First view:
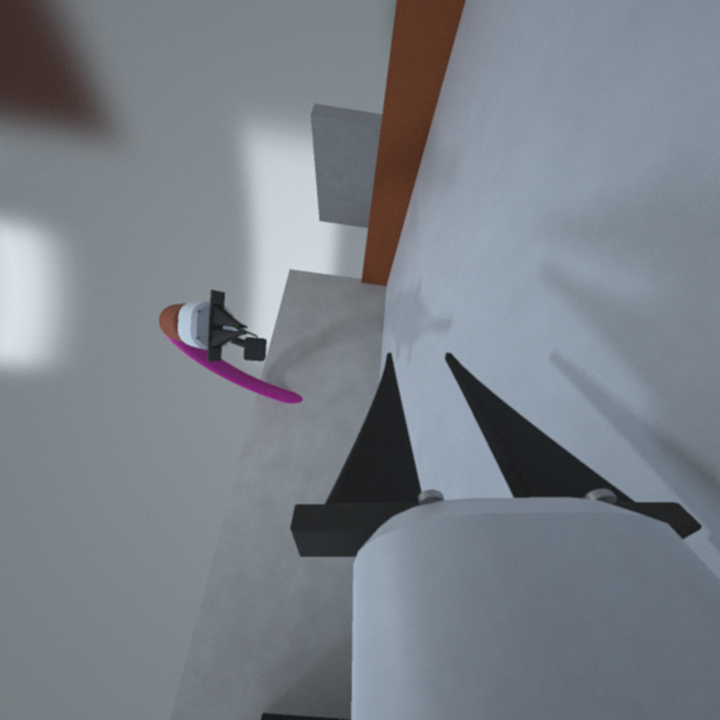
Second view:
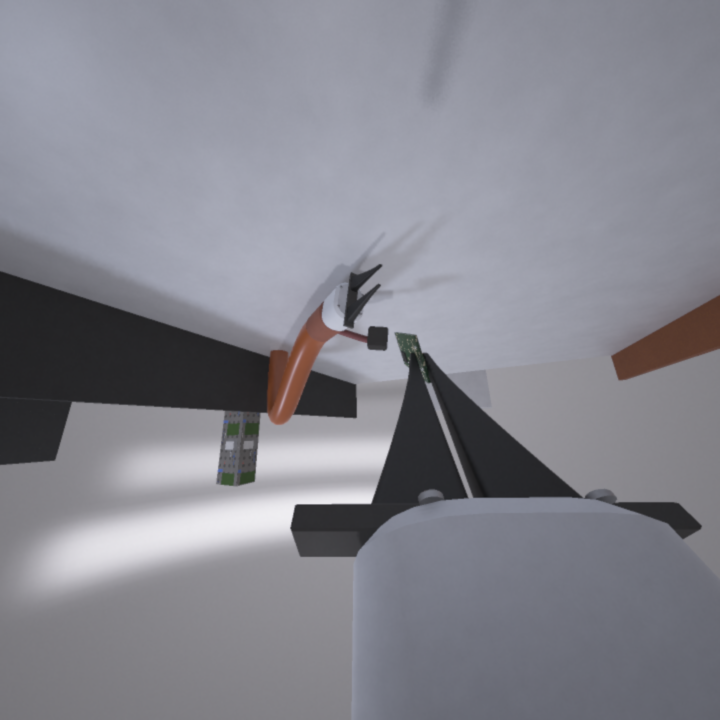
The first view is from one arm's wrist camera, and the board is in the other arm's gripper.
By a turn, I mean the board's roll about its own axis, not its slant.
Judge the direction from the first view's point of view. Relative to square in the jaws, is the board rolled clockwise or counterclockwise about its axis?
Clockwise
